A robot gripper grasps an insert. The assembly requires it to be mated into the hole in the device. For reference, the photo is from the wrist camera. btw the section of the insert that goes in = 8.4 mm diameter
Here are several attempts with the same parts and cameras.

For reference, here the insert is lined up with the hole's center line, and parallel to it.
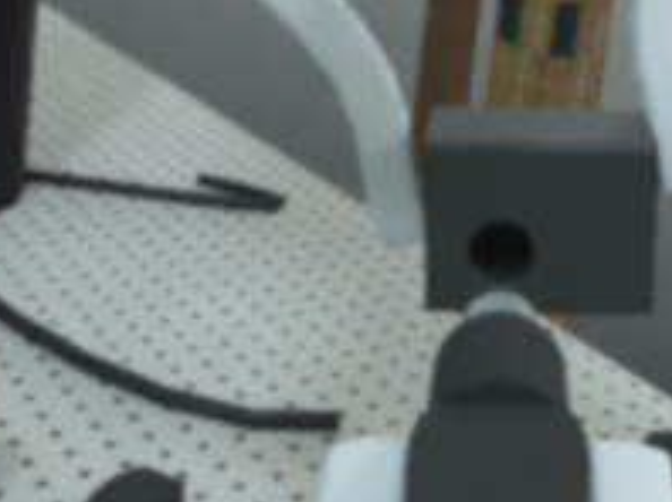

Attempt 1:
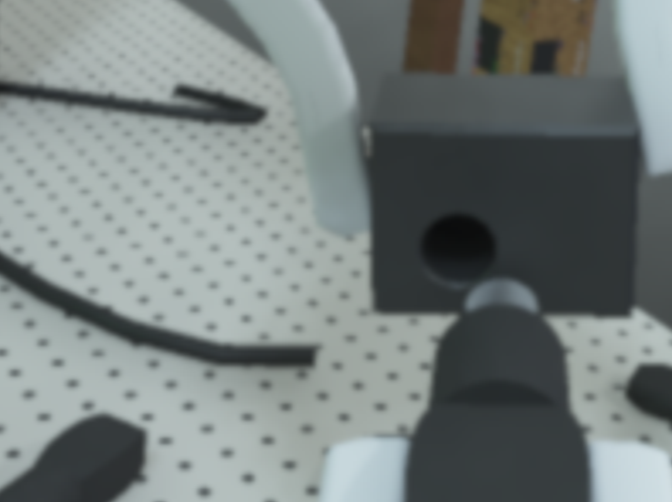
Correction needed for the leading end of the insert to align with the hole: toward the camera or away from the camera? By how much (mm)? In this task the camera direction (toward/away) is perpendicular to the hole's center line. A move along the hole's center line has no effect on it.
toward, 6.1 mm
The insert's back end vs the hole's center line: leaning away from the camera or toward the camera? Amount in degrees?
toward, 2 degrees
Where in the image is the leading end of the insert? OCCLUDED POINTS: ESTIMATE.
(501, 312)
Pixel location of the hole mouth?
(458, 250)
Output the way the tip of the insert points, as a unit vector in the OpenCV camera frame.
[0.01, -0.19, 0.98]

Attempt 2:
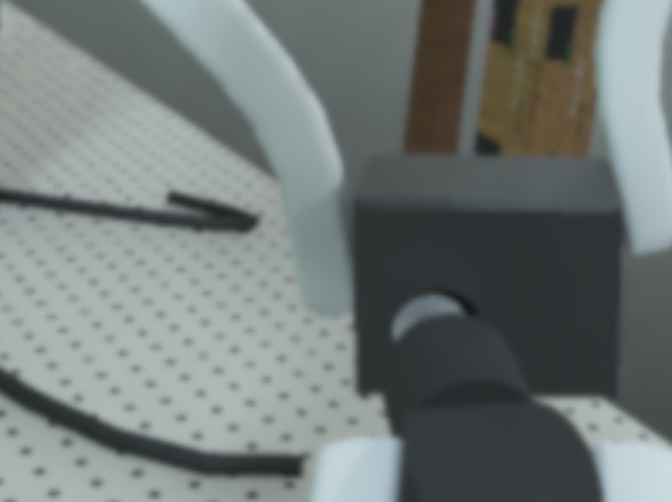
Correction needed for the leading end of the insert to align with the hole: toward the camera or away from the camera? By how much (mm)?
away, 0.3 mm
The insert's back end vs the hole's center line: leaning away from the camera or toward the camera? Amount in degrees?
toward, 2 degrees
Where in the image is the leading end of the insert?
(429, 330)
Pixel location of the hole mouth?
(441, 328)
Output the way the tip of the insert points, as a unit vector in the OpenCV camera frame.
[-0.19, -0.13, 0.97]

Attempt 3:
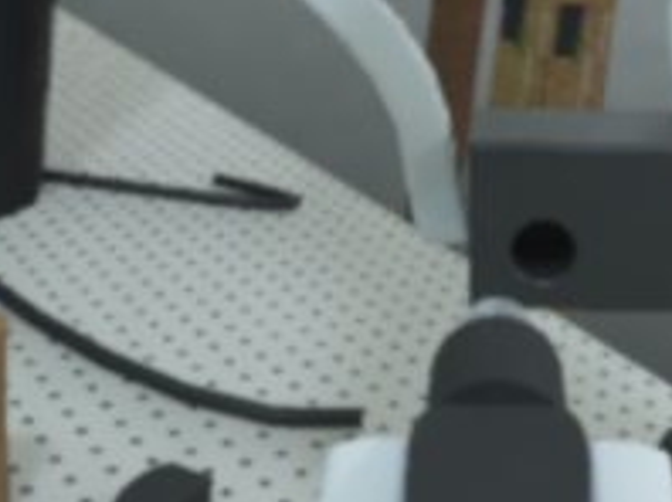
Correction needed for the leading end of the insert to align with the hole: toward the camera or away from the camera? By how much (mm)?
away, 0.4 mm
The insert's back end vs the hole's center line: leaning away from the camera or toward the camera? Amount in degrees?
toward, 1 degree
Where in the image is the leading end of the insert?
(496, 332)
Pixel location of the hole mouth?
(543, 251)
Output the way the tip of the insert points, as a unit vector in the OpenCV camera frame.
[0.00, -0.12, 0.99]

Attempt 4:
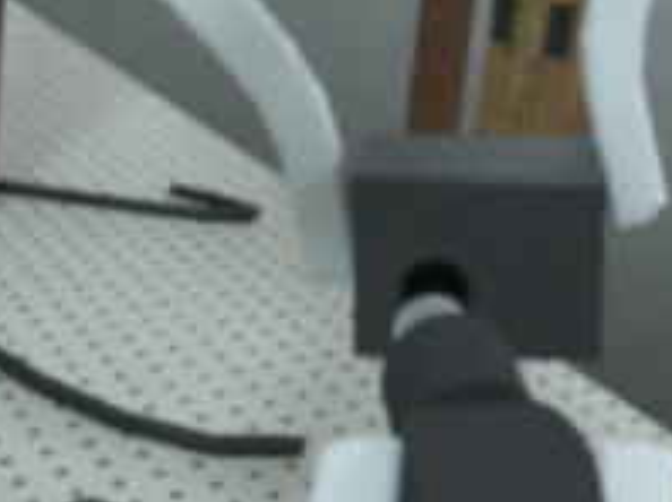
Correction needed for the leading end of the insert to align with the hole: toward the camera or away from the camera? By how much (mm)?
away, 0.1 mm
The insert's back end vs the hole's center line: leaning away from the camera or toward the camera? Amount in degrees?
toward, 2 degrees
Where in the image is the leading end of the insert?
(430, 329)
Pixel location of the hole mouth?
(435, 295)
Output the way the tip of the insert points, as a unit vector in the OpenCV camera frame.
[-0.19, -0.13, 0.97]

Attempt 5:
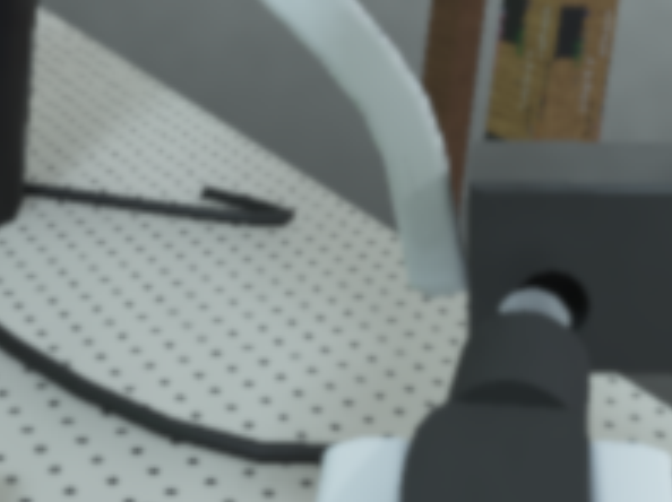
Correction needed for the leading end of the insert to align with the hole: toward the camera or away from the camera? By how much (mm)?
away, 0.6 mm
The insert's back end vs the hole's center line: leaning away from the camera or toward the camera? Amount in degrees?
0 degrees
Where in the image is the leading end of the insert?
(532, 324)
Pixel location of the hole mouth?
(552, 307)
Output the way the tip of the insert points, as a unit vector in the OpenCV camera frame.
[0.10, -0.15, 0.98]
